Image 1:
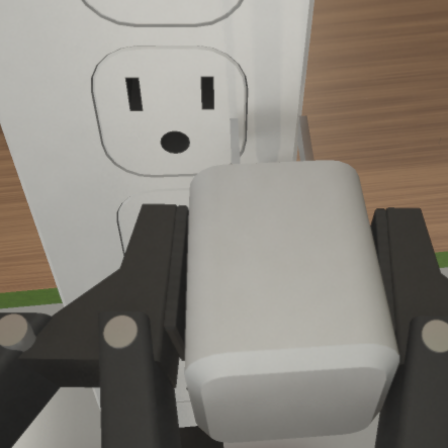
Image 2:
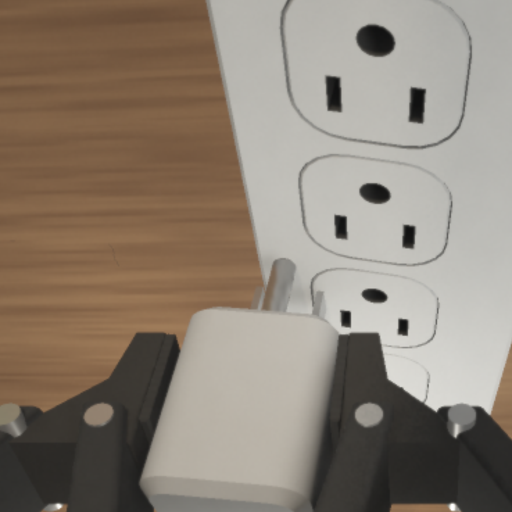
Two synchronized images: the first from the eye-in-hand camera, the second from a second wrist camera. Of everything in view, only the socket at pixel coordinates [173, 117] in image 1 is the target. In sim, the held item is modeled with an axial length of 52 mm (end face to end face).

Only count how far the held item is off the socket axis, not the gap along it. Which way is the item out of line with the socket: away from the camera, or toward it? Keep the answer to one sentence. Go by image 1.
It is out of line away from the camera.

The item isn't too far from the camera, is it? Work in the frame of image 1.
Yes, it is.

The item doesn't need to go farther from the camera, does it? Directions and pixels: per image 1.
No, it doesn't.

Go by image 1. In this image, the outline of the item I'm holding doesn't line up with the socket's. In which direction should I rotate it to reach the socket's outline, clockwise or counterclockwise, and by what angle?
Clockwise, 3°.

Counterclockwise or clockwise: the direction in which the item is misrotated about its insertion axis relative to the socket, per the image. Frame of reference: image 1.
counterclockwise

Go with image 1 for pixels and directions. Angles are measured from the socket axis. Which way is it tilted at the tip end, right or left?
right

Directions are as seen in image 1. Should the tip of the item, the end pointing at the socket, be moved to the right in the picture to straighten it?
No

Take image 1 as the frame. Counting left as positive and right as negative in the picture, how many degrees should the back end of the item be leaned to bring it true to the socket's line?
-2°

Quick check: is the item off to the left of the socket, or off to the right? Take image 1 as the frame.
It's off to the right.

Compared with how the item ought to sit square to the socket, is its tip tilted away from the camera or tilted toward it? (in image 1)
Toward it
